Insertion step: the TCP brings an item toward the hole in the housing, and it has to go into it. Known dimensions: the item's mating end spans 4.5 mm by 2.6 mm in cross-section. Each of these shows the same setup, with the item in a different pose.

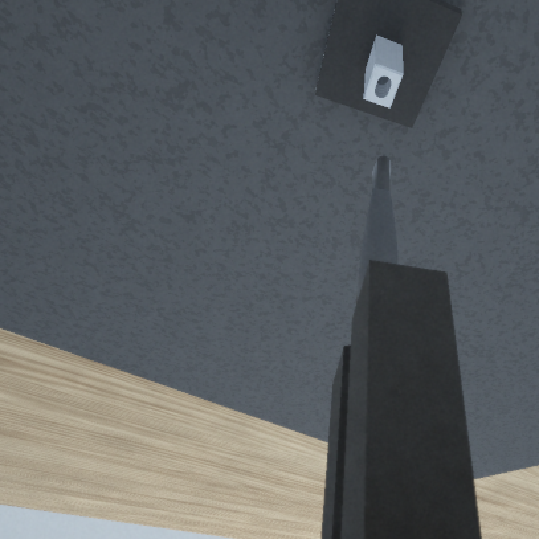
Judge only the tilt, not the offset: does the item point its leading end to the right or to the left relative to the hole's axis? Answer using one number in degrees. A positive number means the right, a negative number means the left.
0.7

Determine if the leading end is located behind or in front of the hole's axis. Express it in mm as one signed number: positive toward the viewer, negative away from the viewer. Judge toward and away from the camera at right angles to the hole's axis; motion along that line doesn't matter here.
-0.1

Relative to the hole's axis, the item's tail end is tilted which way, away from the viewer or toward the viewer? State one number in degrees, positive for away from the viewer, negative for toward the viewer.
1.7

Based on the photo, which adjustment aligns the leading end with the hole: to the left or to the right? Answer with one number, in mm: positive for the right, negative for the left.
0.0

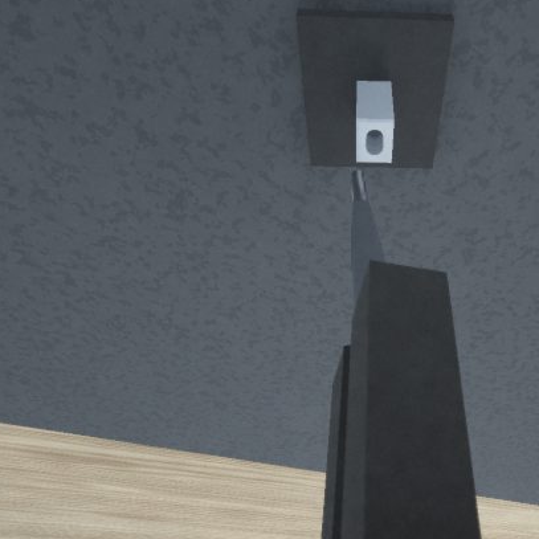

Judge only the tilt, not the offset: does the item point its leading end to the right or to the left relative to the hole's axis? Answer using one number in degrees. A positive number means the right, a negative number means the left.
-4.7

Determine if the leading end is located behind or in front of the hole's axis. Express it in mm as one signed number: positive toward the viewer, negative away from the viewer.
-7.0

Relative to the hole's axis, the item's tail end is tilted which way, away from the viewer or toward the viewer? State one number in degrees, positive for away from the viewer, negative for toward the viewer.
-1.1

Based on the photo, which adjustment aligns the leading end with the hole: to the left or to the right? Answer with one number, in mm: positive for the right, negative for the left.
3.2

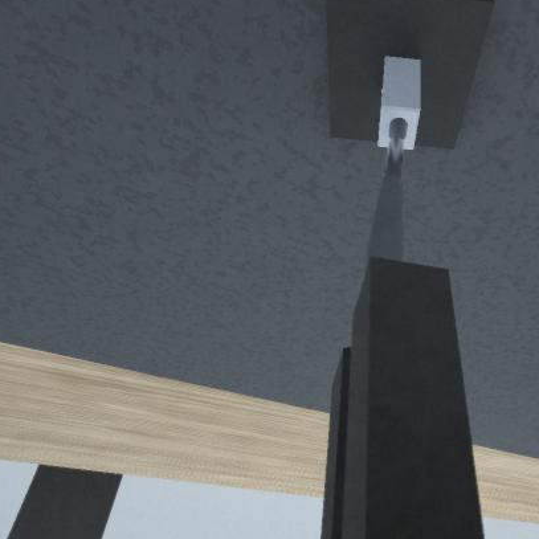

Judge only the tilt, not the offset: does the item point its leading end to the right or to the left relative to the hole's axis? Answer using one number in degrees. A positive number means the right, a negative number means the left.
2.0

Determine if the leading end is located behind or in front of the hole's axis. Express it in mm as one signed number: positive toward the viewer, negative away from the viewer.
-2.0

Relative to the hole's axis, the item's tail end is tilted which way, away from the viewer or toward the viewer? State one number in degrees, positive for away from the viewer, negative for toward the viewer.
0.5

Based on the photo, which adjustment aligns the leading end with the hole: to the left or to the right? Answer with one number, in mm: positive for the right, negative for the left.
0.4

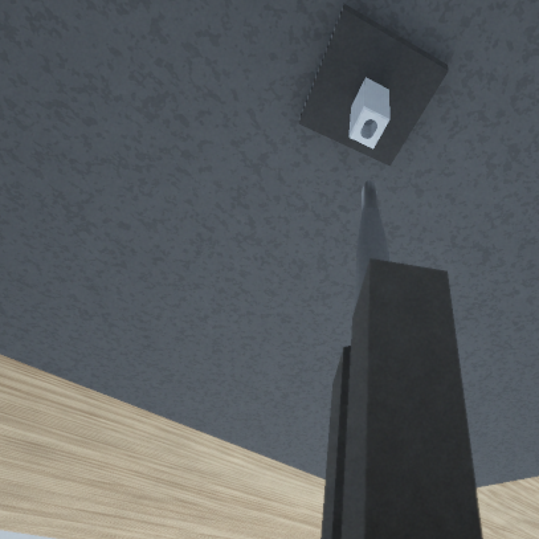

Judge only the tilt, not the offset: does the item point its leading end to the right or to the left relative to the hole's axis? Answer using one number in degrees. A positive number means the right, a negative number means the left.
-2.4

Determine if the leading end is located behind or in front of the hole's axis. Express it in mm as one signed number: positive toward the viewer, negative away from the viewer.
1.3

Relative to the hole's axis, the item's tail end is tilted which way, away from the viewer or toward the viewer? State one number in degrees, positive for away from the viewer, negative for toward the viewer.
-5.1

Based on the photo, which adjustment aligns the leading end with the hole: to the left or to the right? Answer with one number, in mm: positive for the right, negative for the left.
-0.3

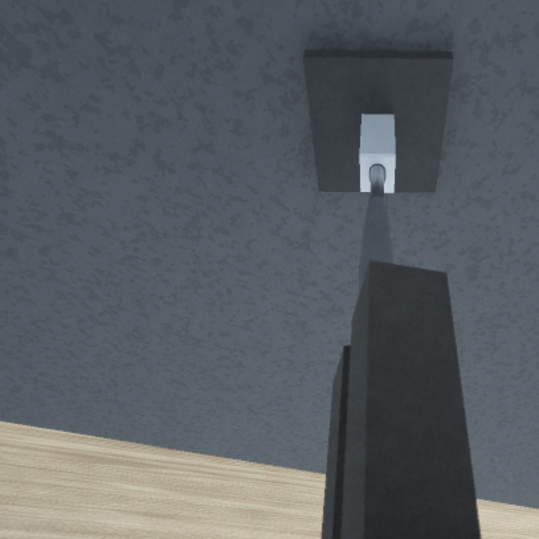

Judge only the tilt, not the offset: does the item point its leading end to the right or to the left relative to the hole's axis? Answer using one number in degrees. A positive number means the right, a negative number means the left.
0.0

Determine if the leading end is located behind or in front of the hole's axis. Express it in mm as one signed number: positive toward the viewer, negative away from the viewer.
0.2

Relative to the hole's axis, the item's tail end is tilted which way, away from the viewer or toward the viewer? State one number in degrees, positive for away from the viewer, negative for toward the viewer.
0.2

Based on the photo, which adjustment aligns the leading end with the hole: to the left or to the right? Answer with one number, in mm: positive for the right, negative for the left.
0.0

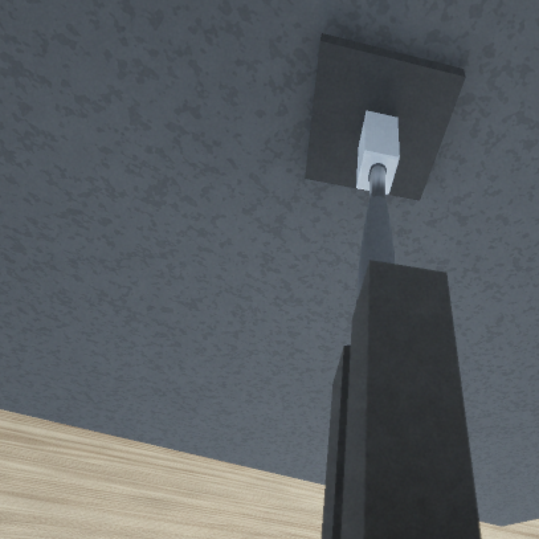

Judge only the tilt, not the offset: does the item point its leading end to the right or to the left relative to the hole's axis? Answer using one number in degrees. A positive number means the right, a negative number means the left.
0.0

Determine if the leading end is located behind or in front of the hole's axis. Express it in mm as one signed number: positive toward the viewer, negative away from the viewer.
0.0

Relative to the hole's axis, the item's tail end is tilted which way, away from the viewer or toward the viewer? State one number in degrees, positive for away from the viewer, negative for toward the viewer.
0.0

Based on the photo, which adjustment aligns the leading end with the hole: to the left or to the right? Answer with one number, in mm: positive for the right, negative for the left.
0.0
